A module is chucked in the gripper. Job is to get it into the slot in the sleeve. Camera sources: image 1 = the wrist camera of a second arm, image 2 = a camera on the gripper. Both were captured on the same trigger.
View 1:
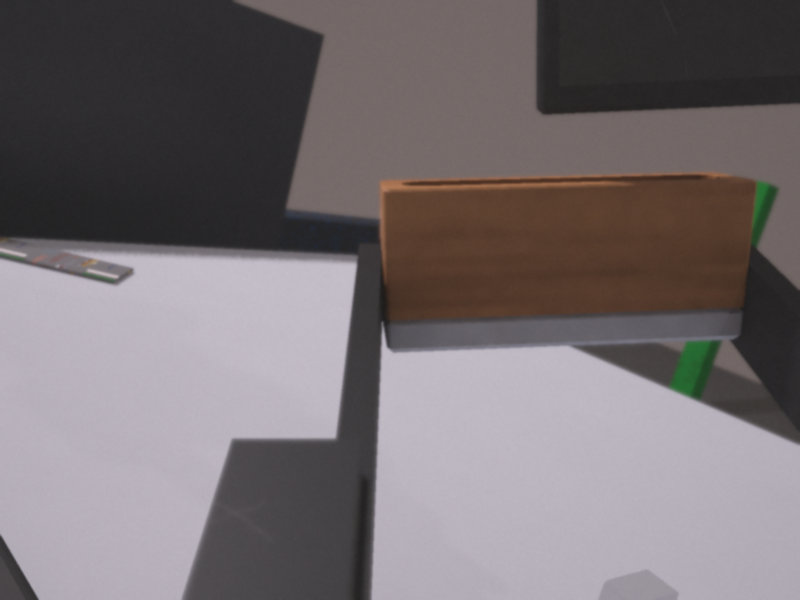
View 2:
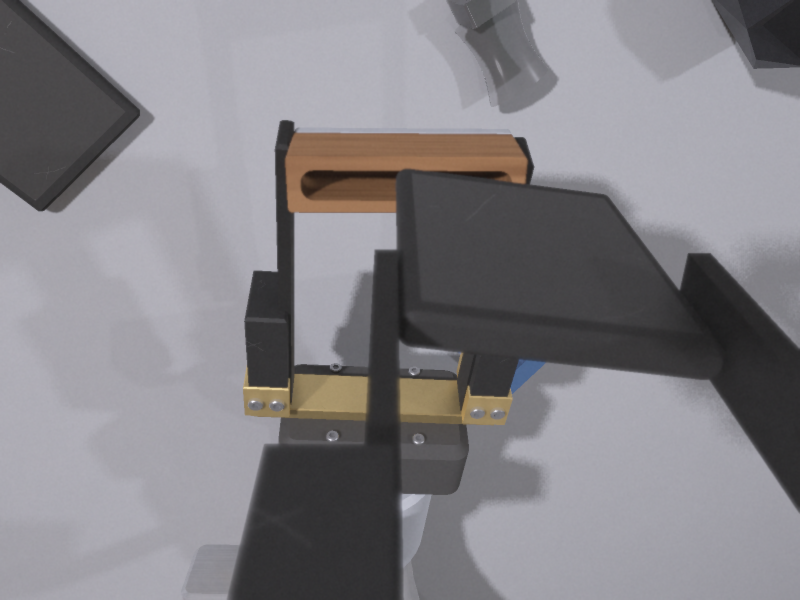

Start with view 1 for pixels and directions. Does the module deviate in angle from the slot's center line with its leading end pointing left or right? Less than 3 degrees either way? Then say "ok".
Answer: ok
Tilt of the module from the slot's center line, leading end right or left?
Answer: right
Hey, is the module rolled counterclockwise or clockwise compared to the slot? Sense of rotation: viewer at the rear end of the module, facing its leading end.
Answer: clockwise
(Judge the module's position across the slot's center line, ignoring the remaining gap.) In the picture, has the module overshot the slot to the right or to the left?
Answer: It has overshot to the right.
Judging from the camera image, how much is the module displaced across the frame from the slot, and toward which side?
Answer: 22.3 mm toward the right
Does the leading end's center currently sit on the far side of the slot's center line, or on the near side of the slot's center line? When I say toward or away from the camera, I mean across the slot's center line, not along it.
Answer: far side
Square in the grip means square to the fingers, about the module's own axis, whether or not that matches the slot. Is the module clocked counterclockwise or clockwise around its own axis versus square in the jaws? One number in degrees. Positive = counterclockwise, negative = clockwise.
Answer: -7
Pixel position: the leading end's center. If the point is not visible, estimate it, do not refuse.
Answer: (691, 108)
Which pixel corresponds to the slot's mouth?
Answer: (561, 180)
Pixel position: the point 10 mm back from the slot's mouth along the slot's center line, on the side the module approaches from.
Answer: (563, 124)
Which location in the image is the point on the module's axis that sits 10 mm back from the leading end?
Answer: (694, 51)
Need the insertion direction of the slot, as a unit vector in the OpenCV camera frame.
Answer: [0.02, 0.97, 0.26]
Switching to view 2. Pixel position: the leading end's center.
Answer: (503, 192)
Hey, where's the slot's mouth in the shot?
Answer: (406, 185)
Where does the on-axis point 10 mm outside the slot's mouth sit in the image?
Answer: (408, 198)
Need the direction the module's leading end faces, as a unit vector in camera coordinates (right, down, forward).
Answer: [-0.01, -0.47, 0.88]
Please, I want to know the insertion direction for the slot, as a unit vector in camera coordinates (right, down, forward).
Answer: [-0.04, -0.48, 0.88]
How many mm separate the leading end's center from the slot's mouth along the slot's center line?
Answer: 12.4 mm
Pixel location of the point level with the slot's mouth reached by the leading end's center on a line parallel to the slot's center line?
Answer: (496, 176)
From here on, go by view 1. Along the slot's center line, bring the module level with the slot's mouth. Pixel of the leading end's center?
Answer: (686, 175)
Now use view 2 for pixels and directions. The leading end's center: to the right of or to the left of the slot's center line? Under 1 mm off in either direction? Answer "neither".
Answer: right
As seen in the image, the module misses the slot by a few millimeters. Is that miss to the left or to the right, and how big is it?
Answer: To the right, 24.6 mm
